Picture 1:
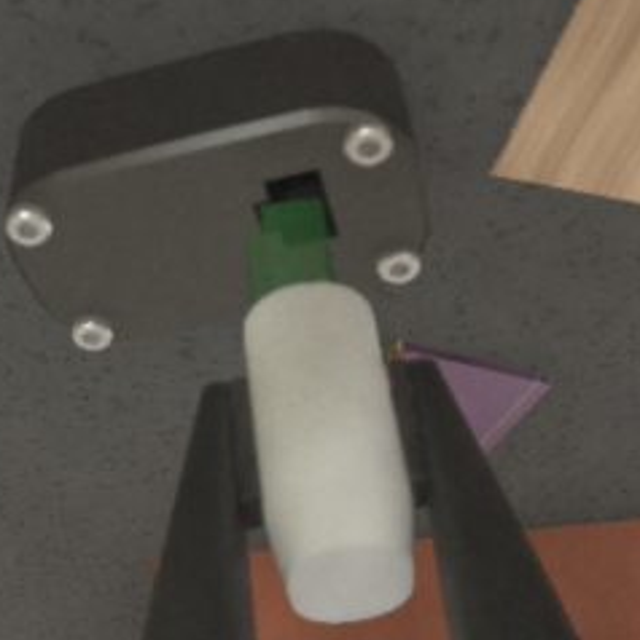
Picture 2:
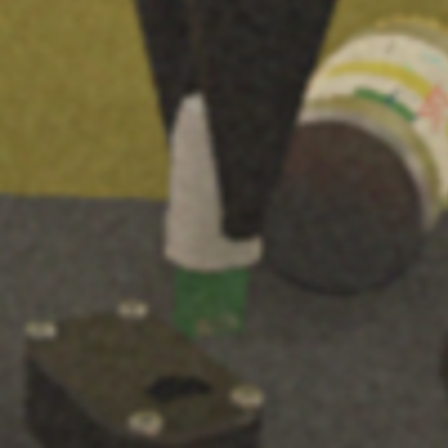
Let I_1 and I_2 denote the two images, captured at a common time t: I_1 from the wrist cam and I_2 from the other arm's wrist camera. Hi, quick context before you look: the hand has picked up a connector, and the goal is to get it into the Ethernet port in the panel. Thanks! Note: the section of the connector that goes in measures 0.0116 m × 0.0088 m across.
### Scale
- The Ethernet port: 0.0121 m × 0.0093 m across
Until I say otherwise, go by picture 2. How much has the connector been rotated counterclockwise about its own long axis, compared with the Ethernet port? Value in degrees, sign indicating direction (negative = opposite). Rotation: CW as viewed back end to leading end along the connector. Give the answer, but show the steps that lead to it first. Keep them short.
Across its leading end, its midline runs from [179, 332] to [236, 325]
Matched to the Ethernet port, that would run from [181, 334] to [233, 323]
So it's rolled about 8° clockwise
Final answer: -8
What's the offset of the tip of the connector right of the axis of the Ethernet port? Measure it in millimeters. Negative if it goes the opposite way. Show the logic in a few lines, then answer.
Leading end at [207, 328], Ethernet port at [177, 389]
Gap along the axis ≈ 11.1 mm
Pushed straight in, it lands at [206, 382]
Its miss has a component of 28.1 px right
Scale that way ≈ 5.31 px/mm
Offset = 28.1 / 5.31 = 5.3 mm
Final answer: 5.3
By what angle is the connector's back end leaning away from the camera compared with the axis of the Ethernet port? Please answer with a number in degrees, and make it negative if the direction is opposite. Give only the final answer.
-2
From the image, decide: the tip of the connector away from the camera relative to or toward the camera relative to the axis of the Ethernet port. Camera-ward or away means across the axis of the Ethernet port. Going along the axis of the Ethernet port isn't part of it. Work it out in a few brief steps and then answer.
Picture 2: leading end at [207, 328], Ethernet port at [177, 389]
Picture 1: leading end at [294, 237], Ethernet port at [301, 209]
Let g be the gap along the axis, d the offset away from picture 2's camera, and s the offset to the right in picture 2
s ≈ 5.3 mm
In picture 2 it looks 11.5 mm out along the axis: 0.89 g + 0.46 d = 11.5
In picture 1 it looks -1.1 mm across the axis (right is positive): -0.92 d + 0.4 s = -1.1
Solving: g = 11.1 mm, d = 3.5 mm
Final answer: away
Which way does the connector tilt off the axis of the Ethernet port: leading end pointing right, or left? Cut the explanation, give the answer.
left
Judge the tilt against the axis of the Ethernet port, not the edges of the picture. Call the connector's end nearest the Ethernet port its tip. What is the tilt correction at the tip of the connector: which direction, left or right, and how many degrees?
Right, 2°
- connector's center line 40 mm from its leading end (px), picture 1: [344, 543]
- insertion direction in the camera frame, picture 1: [-0.15, -0.77, 0.62]
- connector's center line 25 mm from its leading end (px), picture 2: [216, 205]
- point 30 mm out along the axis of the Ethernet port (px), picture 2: [181, 241]
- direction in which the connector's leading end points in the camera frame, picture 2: [-0.03, 0.95, 0.32]
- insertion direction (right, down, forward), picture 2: [0.00, 0.96, 0.29]
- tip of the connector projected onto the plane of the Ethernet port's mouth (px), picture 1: [288, 173]
